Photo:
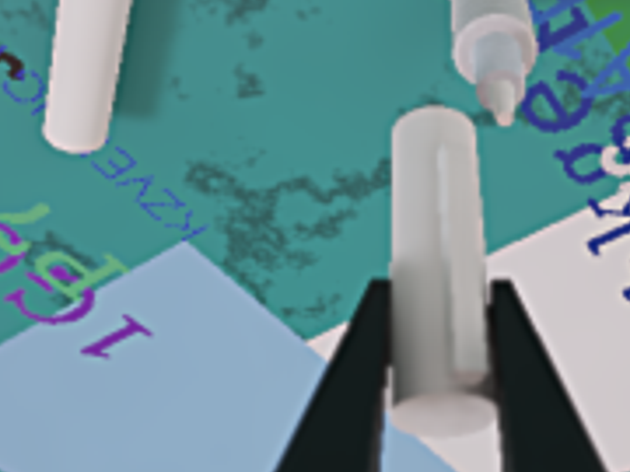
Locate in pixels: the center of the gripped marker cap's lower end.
(433, 134)

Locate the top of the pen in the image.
(504, 118)

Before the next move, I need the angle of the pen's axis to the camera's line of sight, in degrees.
34°

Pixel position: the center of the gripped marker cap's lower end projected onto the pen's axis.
(505, 123)

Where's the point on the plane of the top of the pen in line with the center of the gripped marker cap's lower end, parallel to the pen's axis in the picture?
(433, 129)

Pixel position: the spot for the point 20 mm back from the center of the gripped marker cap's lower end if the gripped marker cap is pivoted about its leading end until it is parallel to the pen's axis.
(435, 233)

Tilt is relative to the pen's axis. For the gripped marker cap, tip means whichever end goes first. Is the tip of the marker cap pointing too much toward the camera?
Yes

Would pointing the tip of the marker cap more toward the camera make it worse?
Yes

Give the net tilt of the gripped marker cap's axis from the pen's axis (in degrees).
12°
